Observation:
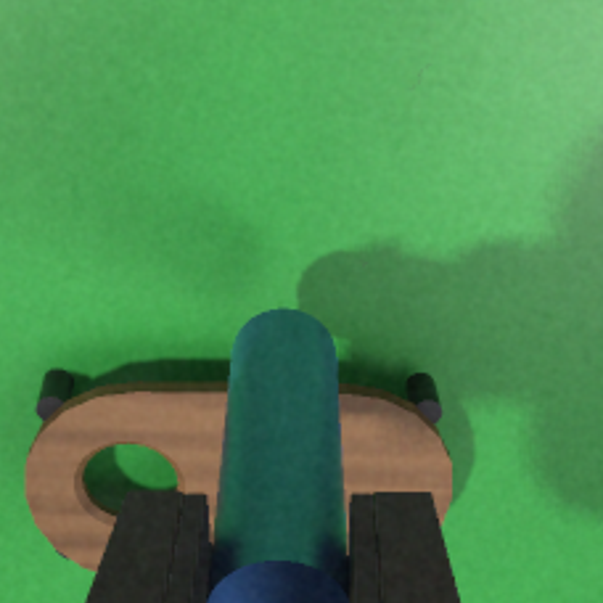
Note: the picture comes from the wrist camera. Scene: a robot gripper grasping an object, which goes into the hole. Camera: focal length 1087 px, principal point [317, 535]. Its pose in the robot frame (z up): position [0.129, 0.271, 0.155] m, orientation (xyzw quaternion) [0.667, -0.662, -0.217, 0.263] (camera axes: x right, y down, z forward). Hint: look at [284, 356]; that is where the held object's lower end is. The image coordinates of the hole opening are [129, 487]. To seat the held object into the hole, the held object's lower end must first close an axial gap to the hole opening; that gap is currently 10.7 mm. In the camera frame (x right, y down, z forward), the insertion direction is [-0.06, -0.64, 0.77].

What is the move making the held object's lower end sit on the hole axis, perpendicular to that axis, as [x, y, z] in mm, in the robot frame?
[-30.6, 24.6, 0.0]
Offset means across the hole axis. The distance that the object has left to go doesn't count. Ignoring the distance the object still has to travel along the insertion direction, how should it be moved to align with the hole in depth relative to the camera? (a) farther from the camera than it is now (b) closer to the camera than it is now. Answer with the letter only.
a
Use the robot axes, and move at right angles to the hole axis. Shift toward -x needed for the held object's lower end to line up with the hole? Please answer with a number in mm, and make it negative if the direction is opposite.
+30.6
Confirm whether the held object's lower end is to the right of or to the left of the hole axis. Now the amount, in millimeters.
Right, 22.2 mm
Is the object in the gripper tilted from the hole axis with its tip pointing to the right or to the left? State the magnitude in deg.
Right, 3°
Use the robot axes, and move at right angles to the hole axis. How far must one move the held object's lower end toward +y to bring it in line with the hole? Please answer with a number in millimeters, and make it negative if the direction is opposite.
+24.6
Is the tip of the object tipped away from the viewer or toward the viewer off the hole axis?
Away
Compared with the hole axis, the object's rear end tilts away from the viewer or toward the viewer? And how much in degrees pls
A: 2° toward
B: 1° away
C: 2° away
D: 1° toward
A
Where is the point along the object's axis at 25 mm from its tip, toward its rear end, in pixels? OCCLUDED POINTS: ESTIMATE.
[282, 454]
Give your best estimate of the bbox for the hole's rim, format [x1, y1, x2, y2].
[81, 448, 177, 523]
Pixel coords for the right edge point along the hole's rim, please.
[177, 489]
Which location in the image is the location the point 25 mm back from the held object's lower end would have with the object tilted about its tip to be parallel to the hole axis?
[291, 461]
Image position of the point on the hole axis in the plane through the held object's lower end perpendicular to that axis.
[124, 528]
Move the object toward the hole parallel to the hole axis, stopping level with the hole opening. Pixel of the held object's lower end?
[281, 319]
